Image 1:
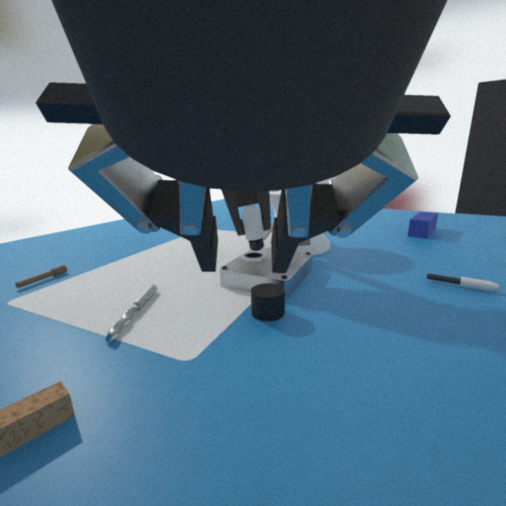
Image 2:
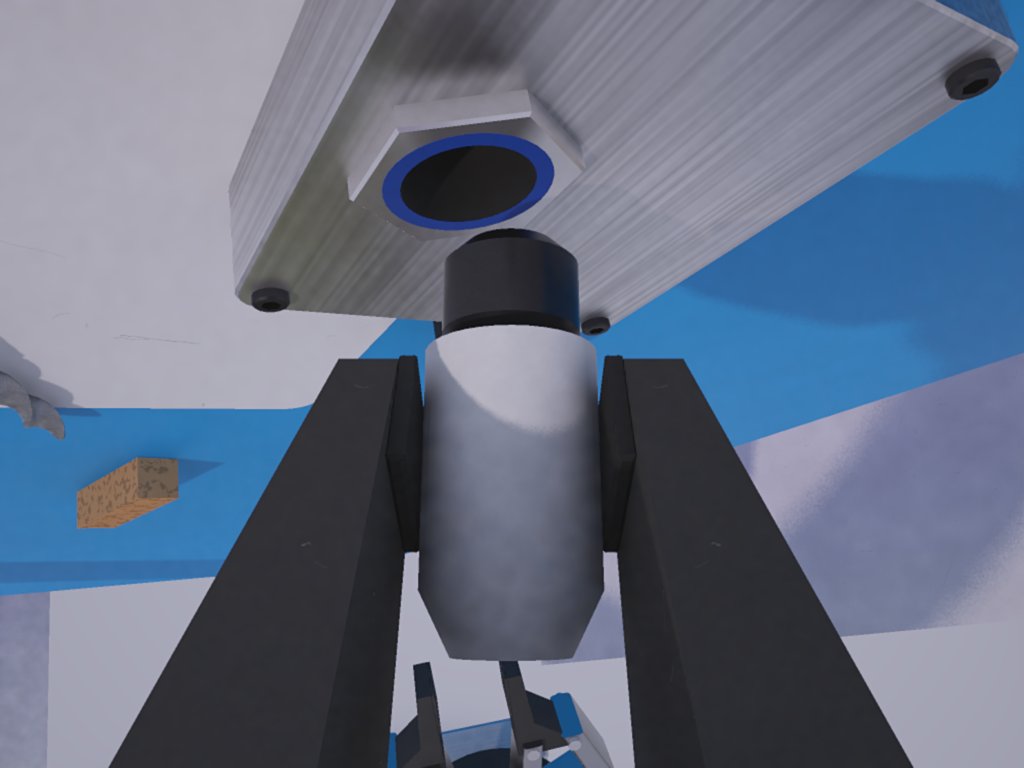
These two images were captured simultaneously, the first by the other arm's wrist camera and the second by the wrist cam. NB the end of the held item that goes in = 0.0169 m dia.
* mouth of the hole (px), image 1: (253, 255)
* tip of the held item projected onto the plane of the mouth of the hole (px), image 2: (501, 194)
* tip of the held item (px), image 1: (257, 249)
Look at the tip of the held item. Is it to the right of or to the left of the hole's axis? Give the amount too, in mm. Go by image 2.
right, 3.9 mm
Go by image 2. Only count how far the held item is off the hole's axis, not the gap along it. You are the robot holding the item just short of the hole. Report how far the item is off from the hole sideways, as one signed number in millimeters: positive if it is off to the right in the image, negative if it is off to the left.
+3.9 mm
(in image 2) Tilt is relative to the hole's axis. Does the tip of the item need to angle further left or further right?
Further left
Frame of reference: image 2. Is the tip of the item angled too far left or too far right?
Too far right
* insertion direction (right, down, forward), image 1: [0.02, 0.95, 0.30]
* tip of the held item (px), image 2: (511, 250)
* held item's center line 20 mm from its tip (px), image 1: (254, 232)
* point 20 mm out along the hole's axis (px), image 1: (253, 238)
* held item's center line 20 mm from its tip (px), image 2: (511, 403)
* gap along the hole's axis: 8.1 mm
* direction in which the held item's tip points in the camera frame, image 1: [0.18, 0.93, 0.32]
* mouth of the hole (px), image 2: (469, 186)
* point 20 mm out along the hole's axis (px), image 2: (492, 334)
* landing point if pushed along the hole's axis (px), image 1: (257, 255)
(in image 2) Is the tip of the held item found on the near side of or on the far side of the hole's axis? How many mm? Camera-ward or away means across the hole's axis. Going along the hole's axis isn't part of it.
far side, 3.2 mm
